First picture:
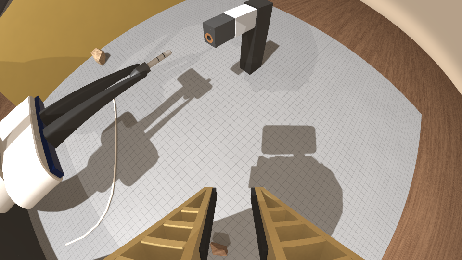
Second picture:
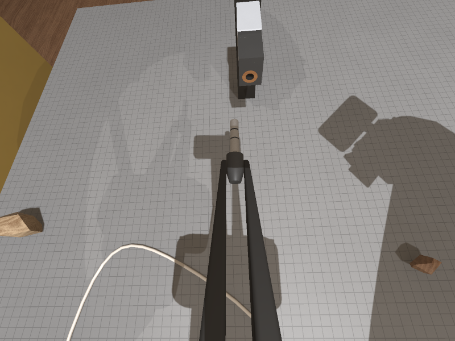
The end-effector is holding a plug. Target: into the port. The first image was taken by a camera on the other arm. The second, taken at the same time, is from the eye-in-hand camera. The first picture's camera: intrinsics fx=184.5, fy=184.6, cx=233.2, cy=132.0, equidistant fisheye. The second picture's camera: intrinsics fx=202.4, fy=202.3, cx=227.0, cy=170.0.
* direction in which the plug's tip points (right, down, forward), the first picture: [0.70, -0.64, 0.33]
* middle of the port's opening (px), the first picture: (208, 38)
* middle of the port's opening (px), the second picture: (249, 76)
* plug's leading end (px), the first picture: (170, 51)
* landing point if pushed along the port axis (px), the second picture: (233, 77)
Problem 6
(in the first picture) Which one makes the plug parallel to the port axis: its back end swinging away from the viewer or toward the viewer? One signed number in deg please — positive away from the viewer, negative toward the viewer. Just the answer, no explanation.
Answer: 0
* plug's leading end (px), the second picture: (234, 120)
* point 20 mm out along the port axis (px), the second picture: (250, 95)
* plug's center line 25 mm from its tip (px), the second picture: (234, 149)
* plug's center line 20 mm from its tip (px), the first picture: (155, 61)
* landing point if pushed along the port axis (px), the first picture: (201, 33)
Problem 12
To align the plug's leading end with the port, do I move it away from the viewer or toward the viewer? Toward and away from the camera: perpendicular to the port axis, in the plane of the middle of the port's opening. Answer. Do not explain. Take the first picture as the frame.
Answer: toward
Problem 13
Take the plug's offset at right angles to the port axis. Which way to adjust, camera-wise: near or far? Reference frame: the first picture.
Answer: Near.
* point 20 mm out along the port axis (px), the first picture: (194, 45)
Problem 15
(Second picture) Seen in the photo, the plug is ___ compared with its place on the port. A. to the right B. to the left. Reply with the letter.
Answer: B
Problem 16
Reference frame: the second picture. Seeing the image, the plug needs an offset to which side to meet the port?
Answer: The right
